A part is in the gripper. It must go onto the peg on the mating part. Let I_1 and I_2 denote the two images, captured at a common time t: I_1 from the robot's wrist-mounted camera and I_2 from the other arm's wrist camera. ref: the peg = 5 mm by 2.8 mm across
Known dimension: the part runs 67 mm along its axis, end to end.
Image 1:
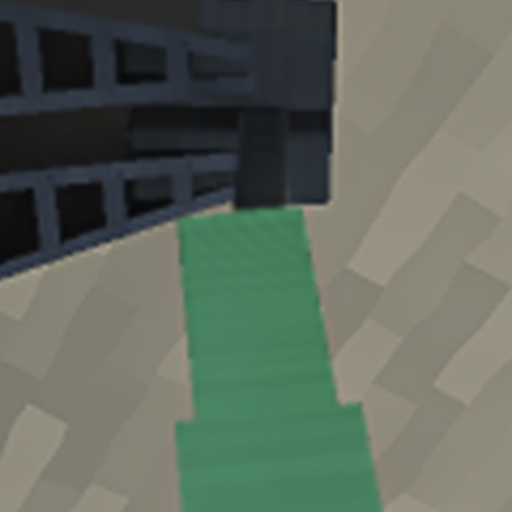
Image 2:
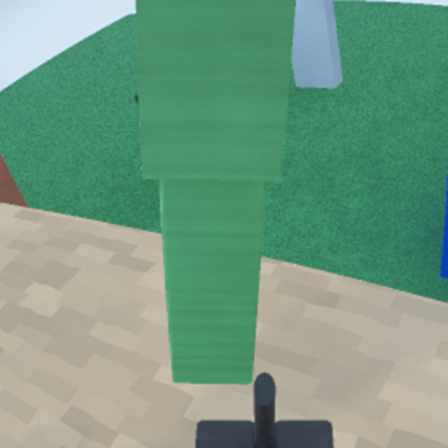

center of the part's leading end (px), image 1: (241, 245)
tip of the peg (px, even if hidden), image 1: (258, 232)
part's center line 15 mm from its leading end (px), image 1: (259, 376)
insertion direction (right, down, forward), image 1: [0.01, -0.76, 0.65]
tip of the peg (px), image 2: (264, 388)
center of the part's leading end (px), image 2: (213, 350)
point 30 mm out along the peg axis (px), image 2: (264, 173)
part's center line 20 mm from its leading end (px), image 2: (214, 178)
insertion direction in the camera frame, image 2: [0.02, 0.65, 0.76]
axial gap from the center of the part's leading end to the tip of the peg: 8.9 mm
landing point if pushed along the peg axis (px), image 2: (219, 396)
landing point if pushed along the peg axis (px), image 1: (245, 184)
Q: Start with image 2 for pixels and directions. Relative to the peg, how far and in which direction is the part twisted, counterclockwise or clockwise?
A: It's twisted 2.3° counterclockwise.
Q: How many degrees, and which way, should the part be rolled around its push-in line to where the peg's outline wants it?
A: 2.3° clockwise.
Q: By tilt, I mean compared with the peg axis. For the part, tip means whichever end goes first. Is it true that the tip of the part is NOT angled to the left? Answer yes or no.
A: no
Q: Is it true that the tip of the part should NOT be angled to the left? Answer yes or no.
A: yes
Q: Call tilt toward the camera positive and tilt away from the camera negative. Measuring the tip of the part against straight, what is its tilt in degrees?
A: +7.0°
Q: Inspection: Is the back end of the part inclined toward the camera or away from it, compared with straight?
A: The back end is inclined 7.0° away from the camera.
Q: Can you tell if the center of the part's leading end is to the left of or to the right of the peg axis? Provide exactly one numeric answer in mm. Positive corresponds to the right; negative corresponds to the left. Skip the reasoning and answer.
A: -5.6
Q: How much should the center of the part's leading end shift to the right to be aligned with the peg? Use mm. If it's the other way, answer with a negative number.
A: 5.6
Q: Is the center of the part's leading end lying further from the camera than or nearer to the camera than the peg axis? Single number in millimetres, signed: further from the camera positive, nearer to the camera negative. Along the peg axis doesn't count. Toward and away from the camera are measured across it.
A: -0.8
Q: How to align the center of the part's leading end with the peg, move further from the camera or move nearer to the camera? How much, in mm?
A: 0.8 mm further
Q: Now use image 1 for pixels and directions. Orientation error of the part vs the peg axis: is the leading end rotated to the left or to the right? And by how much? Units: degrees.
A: 7.5 deg left
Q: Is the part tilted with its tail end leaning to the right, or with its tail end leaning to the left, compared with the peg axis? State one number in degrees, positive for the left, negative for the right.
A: -7.5
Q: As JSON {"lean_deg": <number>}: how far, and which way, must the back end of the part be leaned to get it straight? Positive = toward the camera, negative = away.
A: {"lean_deg": 3.4}
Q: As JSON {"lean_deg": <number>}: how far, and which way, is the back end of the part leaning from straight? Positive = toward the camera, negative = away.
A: {"lean_deg": -3.4}
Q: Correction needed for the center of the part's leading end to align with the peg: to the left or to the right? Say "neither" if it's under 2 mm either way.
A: neither
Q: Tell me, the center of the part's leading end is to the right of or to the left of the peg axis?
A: left
